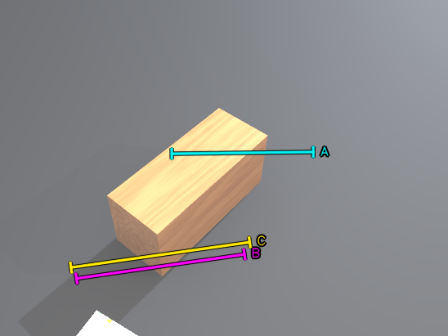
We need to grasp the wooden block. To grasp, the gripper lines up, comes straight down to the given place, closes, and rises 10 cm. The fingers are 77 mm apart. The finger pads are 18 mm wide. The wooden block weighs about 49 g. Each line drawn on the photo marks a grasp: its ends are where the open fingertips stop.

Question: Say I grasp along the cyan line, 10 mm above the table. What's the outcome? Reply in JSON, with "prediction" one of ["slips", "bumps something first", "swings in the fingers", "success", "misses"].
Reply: {"prediction": "slips"}
